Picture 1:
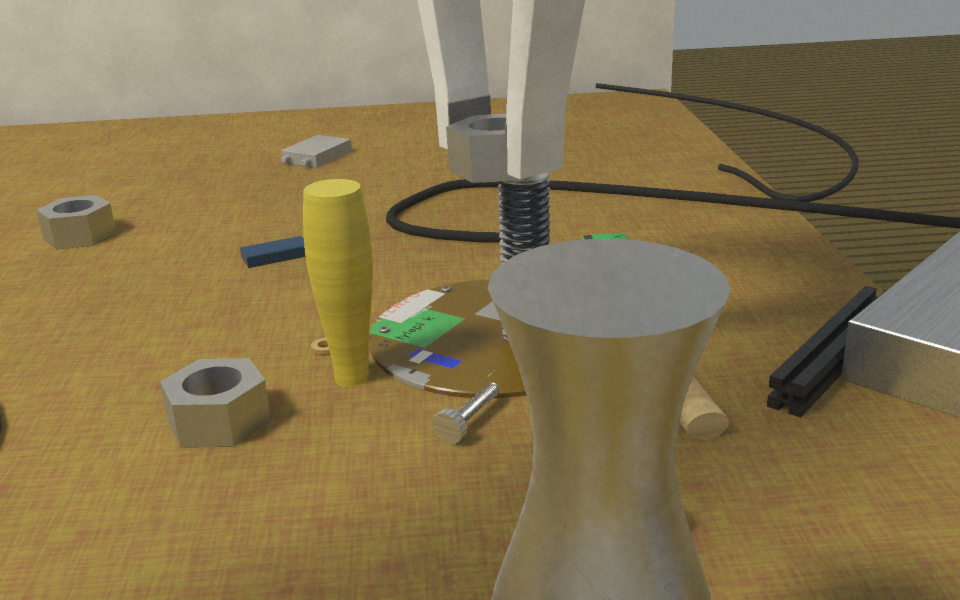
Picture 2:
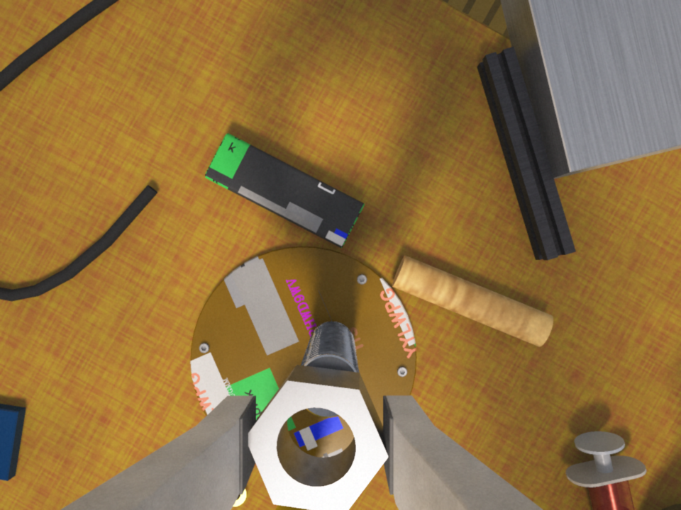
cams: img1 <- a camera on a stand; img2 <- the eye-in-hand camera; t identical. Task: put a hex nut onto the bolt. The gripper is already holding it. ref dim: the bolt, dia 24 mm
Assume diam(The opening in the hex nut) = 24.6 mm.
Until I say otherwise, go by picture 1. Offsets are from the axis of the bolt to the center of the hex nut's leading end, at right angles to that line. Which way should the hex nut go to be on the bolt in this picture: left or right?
right

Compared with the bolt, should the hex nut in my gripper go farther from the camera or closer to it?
It should go farther from the camera.

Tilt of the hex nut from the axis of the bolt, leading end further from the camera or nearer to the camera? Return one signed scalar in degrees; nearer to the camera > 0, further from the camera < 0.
2

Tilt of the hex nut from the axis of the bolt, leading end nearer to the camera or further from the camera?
nearer
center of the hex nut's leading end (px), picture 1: (499, 169)
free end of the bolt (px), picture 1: (523, 173)
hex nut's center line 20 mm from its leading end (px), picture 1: (496, 124)
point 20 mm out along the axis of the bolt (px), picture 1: (522, 130)
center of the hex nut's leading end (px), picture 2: (321, 422)
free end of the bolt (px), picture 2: (328, 386)
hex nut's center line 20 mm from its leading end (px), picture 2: (316, 446)
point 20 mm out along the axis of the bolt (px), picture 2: (326, 405)
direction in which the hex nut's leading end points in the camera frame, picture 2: [0.05, -0.01, 1.00]
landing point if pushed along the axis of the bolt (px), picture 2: (322, 418)
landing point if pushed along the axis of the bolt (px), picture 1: (499, 178)
